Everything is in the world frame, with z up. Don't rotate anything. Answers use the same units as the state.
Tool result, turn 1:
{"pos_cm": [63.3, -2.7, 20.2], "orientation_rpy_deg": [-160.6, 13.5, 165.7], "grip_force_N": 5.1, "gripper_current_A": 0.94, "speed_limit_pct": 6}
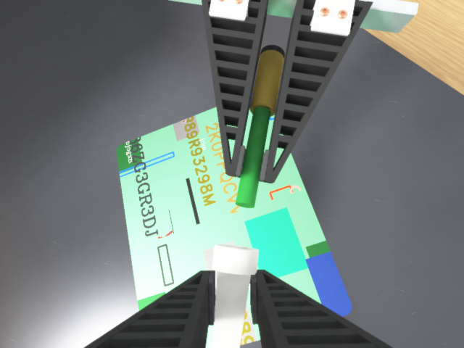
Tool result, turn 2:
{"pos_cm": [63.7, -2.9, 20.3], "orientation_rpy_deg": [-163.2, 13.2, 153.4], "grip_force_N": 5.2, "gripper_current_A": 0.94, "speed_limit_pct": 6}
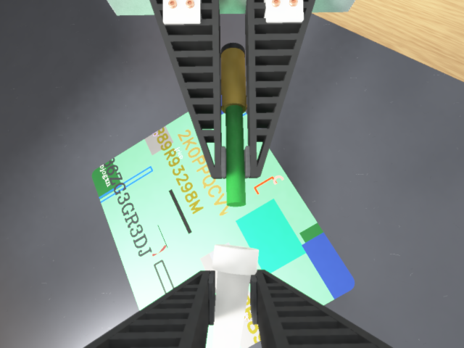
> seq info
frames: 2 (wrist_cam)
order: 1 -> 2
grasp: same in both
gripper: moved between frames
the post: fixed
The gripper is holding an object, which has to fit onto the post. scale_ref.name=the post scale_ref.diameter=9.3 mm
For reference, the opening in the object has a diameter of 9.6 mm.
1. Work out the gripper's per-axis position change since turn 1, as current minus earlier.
[0.4, -0.2, 0.1]
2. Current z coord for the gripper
20.3
